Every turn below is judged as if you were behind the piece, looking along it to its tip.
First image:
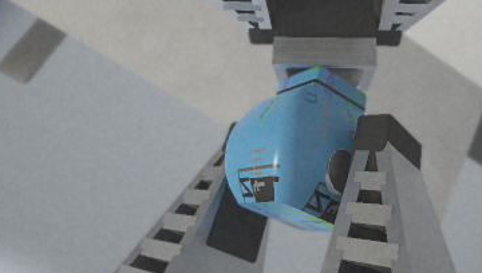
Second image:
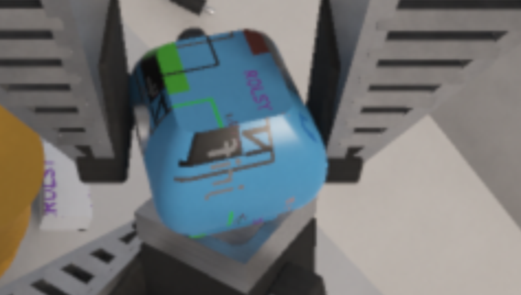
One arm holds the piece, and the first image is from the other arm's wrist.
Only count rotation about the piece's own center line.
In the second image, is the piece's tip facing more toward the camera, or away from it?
Away
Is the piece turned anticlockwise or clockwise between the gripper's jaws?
Anticlockwise
